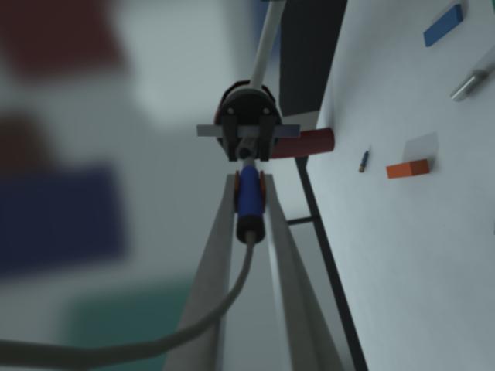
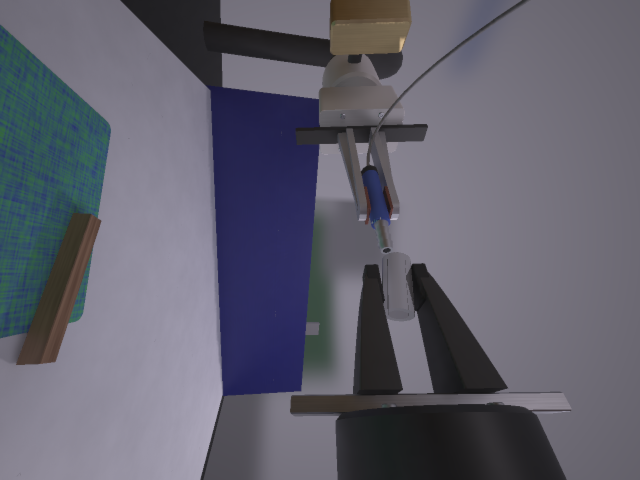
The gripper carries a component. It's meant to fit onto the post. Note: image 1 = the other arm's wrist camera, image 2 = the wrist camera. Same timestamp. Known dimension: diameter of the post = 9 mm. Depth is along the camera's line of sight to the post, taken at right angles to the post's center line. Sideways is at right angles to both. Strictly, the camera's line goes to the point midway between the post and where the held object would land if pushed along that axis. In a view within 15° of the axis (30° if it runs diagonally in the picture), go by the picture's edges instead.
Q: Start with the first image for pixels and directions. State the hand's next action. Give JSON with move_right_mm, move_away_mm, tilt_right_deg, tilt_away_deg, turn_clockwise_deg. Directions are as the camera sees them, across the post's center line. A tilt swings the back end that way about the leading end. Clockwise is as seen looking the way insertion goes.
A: {"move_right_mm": 3.0, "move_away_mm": 2.5, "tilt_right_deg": -10, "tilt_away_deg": 0, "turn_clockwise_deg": 0}
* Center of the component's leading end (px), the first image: (245, 153)
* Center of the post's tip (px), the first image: (249, 161)
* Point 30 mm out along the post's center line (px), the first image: (249, 146)
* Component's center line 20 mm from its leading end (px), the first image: (249, 144)
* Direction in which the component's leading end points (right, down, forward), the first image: [-0.17, 0.49, -0.86]
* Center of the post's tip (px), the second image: (386, 250)
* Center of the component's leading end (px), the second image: (396, 259)
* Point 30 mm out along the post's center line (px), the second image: (397, 298)
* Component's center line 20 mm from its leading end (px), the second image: (397, 292)
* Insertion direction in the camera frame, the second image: [-0.01, -0.77, 0.63]
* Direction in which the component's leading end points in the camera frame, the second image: [0.16, -0.76, 0.62]
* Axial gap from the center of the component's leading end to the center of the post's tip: 0.84 cm
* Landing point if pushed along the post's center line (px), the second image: (393, 247)
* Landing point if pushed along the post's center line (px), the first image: (245, 158)

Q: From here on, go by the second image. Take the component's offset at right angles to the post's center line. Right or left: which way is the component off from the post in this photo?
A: It's off to the right.

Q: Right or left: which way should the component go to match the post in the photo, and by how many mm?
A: Left, 3.7 mm
